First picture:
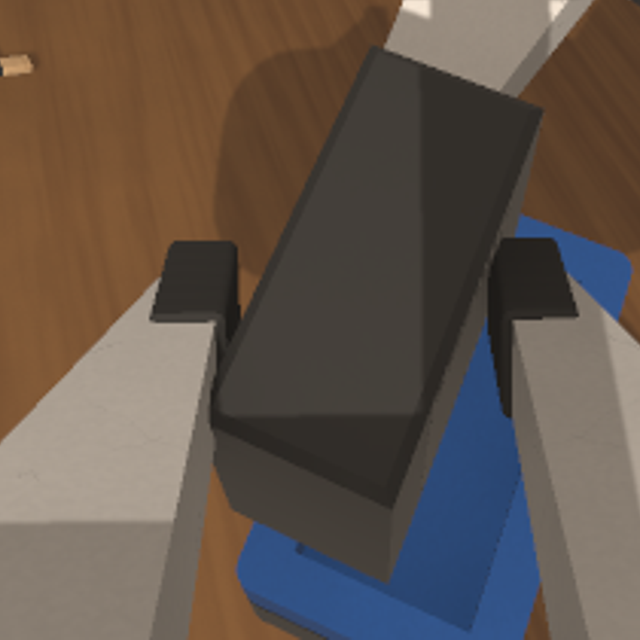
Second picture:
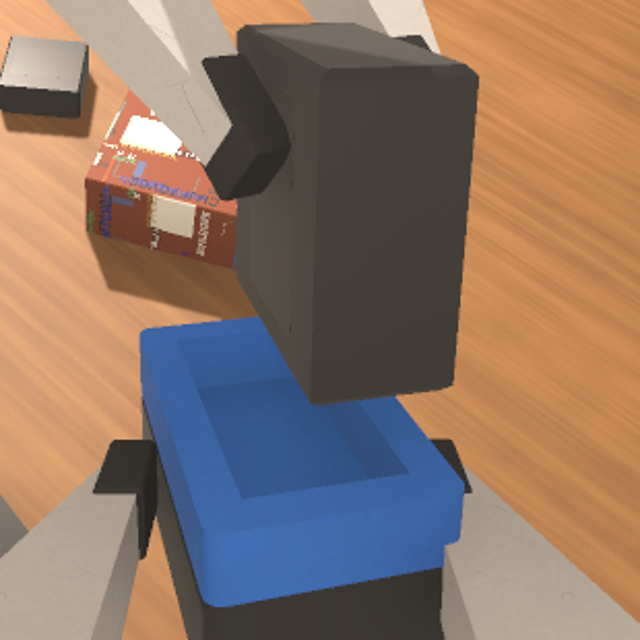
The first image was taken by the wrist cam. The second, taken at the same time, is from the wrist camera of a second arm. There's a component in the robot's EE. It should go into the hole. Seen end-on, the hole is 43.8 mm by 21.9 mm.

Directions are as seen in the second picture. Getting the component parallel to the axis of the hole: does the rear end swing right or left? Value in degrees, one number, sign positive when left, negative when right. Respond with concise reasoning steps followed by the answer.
Leading end at (331, 332)
30 mm back along its center line: (338, 131)
If it were straight, that would be at (338, 131)
The difference has a component of 0.3 px left
At about 7.39 px/mm, that's 0.3 / 7.39 = 0.0 mm
Its rear end leans asin(0.0 / 30) = 0° that way
So: 0
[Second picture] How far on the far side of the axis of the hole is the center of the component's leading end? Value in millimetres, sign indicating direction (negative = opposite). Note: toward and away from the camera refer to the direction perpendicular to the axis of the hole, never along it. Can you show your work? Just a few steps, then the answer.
The second picture: leading end at (331, 332), hole at (278, 398)
The first picture: leading end at (378, 375), hole at (445, 409)
Let g be the gap along the axis, d the offset away from the second picture's camera, and s the offset to the right in the second picture
s ≈ 7.4 mm
In the second picture it looks 9.6 mm out along the axis: 0.87 g + 0.5 d - 0.02 s = 9.6
In the first picture it looks 2.1 mm out along the axis: 0.25 g - 0.85 d + 0.47 s = 2.1
Solving: g = 8.8 mm, d = 4.2 mm
So: 4.2
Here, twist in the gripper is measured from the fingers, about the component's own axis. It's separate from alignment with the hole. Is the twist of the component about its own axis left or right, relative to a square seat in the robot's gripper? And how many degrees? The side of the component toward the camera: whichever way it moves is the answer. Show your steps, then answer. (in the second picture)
Across its leading end, its midline runs from (275, 338) to (384, 326)
Square in the fingers, that would run from (286, 348) to (372, 317)
So it's rolled about 24° left
So: left, 24°
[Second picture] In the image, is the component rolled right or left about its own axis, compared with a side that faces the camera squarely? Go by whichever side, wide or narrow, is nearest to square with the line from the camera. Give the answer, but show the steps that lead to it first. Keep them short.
Across its leading end, its midline runs from (275, 338) to (384, 326)
Square to the camera, that would run from (273, 329) to (388, 335)
So it's rolled about 19° right
So: right
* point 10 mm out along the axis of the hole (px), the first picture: (449, 387)
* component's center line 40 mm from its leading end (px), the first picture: (380, 257)
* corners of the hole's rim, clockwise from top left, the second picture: (177, 340), (304, 326), (409, 473), (241, 499)
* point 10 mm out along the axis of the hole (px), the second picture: (279, 335)
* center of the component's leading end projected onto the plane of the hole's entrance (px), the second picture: (328, 386)
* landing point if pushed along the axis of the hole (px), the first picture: (378, 395)
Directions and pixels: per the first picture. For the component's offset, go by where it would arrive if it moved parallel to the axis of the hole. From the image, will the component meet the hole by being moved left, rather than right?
No
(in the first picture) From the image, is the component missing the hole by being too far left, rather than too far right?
Yes
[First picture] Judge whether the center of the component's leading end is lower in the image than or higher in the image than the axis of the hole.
higher
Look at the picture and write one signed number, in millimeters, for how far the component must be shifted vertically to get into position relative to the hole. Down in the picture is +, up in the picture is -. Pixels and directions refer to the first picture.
+1.7 mm
